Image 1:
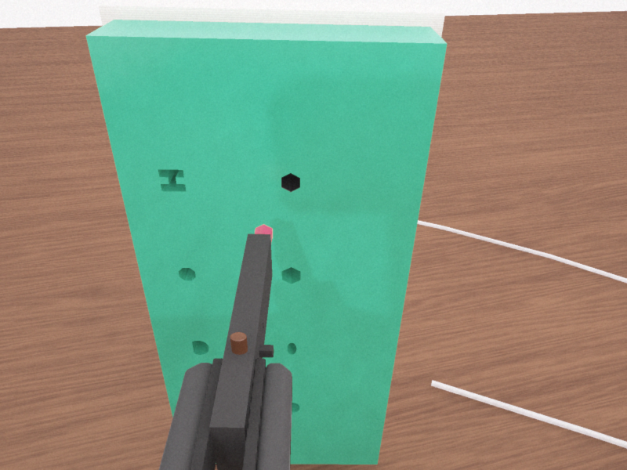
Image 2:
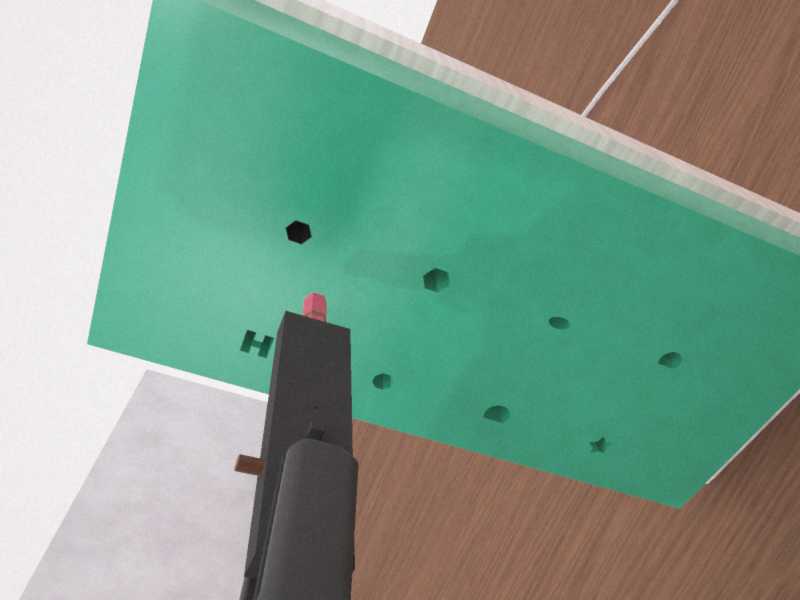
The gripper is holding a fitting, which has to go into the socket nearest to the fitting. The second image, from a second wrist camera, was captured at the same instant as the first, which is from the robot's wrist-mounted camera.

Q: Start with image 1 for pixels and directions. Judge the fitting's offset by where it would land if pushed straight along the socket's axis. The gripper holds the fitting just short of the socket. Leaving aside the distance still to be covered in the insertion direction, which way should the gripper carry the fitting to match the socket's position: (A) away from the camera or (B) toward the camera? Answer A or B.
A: B
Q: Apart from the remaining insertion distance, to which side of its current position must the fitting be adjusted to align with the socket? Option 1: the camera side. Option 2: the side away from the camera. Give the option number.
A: 1
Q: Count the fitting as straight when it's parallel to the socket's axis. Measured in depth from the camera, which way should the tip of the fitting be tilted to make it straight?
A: Away from the camera
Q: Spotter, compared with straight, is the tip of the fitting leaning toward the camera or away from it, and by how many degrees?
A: Toward the camera, 3°
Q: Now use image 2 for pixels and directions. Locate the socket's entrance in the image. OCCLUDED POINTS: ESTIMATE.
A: (298, 232)
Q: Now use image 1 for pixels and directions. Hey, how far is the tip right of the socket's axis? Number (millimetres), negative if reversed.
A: -4.4
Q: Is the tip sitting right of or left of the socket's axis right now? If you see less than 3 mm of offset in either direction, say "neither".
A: left
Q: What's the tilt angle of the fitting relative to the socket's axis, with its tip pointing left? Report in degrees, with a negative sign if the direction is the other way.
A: 0
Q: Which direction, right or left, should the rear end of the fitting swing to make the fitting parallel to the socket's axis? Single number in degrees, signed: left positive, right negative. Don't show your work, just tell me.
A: 0
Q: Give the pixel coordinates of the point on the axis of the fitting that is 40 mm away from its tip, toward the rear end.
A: (237, 401)
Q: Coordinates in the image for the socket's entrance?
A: (290, 182)
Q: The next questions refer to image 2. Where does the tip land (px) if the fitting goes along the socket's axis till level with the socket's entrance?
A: (320, 267)
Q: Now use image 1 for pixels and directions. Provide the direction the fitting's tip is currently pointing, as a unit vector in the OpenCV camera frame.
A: [0.01, -0.60, 0.80]
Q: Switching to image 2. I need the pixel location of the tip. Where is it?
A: (315, 301)
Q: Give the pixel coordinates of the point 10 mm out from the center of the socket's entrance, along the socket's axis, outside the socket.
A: (292, 261)
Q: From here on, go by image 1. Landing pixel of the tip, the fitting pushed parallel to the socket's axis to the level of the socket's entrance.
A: (268, 204)
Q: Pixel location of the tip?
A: (264, 231)
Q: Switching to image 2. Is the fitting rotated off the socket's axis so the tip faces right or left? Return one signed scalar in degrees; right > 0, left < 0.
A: -3
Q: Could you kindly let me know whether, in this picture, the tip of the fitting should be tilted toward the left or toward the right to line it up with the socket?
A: The tip should be tilted toward the right.
